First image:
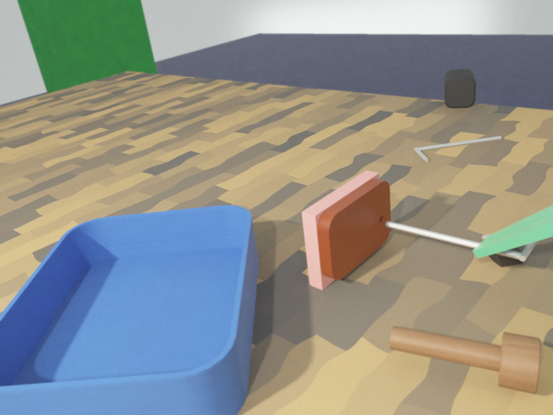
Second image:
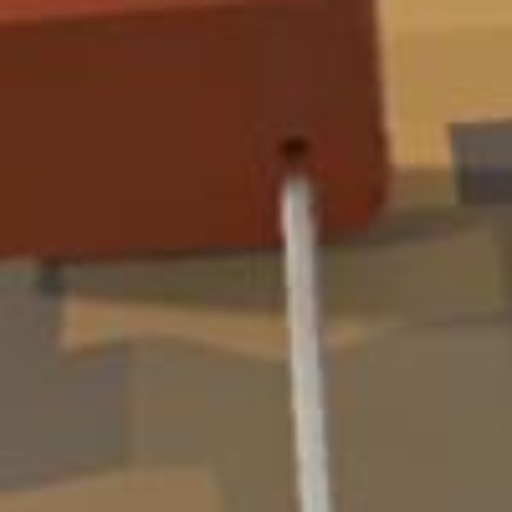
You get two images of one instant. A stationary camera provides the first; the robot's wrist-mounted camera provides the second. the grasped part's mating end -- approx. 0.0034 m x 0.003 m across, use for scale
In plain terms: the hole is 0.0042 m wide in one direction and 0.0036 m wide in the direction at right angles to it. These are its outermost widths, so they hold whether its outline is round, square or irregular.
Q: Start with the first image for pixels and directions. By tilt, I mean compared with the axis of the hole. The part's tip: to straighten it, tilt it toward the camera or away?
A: Away, by 3°.

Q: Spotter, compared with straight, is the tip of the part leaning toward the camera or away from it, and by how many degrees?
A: Toward the camera, 3°

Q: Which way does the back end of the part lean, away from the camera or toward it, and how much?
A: Away from the camera, 3 degrees.

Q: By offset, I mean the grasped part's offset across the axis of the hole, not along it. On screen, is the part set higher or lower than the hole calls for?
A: lower

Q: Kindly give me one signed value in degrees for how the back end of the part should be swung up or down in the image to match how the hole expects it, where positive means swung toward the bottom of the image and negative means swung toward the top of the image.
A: +2°

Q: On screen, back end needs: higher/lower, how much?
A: Lower, 2°

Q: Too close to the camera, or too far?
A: Too far.
